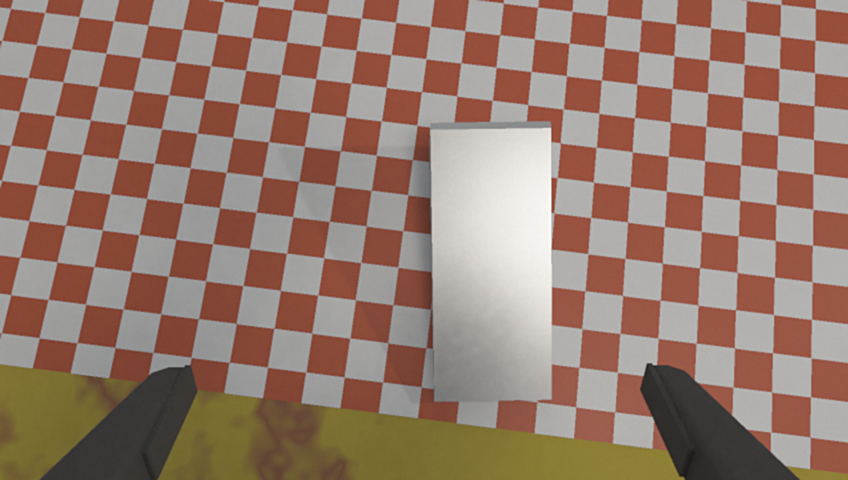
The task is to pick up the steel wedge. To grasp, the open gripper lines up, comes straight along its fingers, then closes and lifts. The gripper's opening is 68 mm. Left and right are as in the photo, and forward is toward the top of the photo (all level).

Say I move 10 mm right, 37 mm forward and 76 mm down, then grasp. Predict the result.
It's held firmly, and lifts cleanly.
